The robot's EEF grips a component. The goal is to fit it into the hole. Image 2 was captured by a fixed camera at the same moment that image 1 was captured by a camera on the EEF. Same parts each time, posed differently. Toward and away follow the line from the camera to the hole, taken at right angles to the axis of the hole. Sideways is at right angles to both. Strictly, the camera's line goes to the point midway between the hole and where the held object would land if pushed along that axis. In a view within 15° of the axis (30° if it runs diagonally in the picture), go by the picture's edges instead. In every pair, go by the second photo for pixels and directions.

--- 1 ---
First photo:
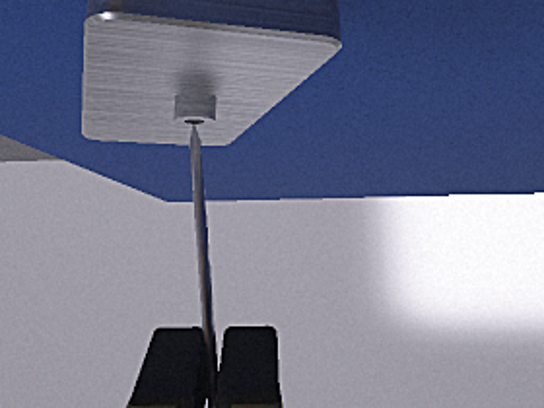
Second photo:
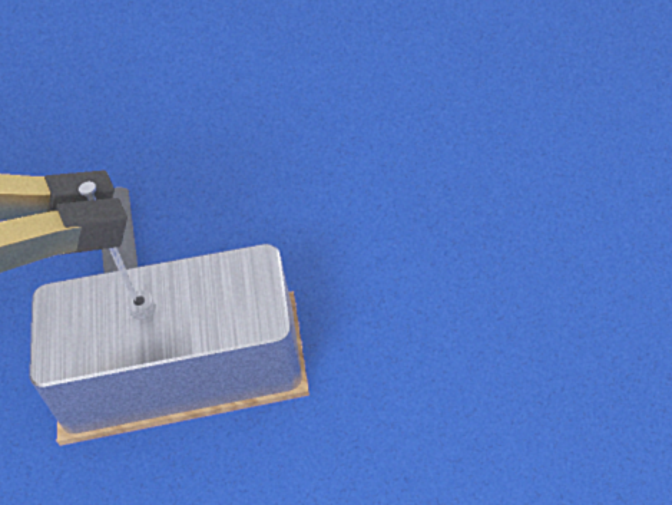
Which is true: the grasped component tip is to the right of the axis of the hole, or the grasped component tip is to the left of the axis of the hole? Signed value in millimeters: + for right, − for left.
-1.1
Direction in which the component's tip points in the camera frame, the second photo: [0.06, 0.71, 0.71]

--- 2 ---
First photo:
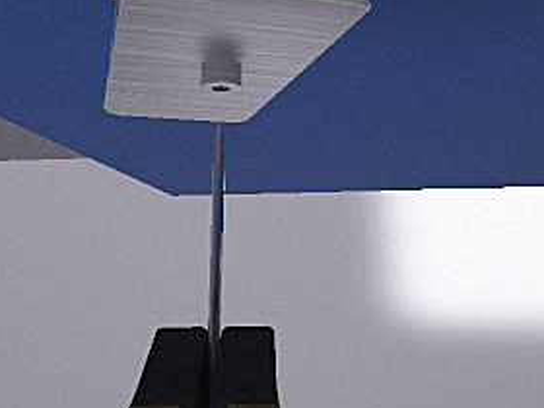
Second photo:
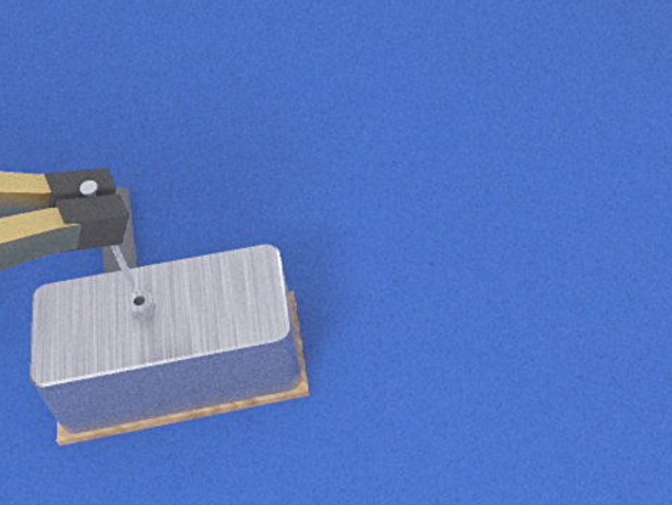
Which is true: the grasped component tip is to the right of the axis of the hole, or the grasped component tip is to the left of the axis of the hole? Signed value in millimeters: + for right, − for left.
0.0
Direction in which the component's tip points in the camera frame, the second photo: [0.01, 0.63, 0.78]

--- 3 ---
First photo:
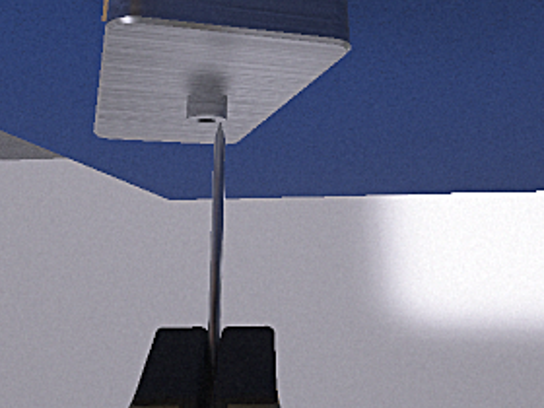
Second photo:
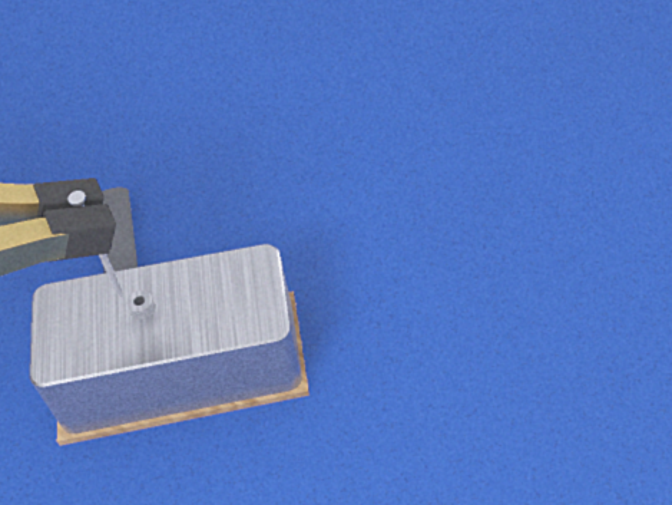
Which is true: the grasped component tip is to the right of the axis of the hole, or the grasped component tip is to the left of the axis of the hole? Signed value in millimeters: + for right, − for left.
-4.8
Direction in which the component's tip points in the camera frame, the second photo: [0.00, 0.63, 0.78]

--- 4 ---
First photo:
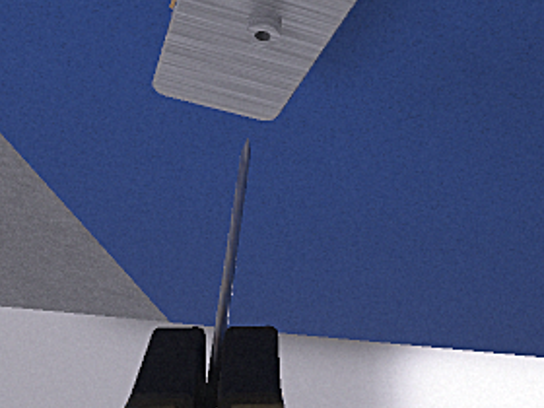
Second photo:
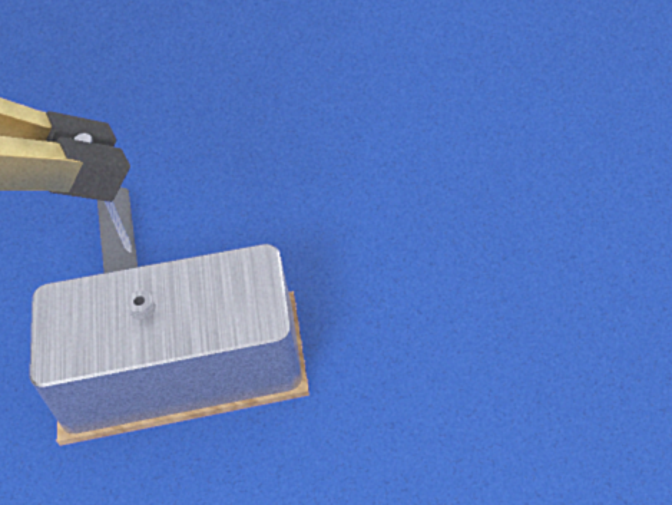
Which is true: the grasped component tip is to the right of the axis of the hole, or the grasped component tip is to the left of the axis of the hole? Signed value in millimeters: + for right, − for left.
3.8
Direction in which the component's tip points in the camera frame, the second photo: [0.01, 0.63, 0.78]

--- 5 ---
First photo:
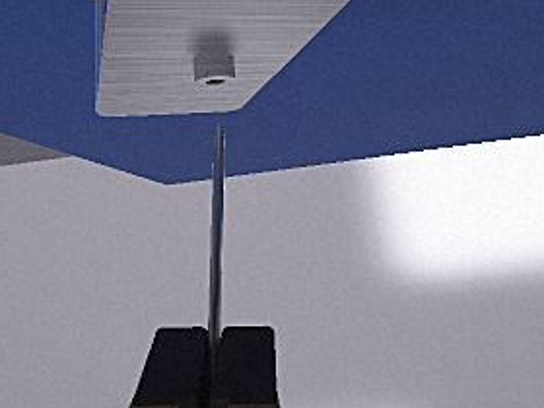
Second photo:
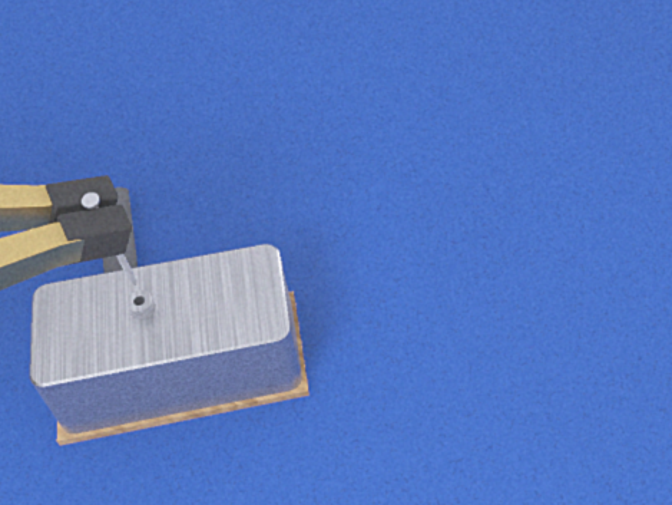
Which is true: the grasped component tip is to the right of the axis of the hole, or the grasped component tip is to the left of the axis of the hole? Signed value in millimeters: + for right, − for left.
1.1
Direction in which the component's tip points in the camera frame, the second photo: [-0.01, 0.54, 0.84]
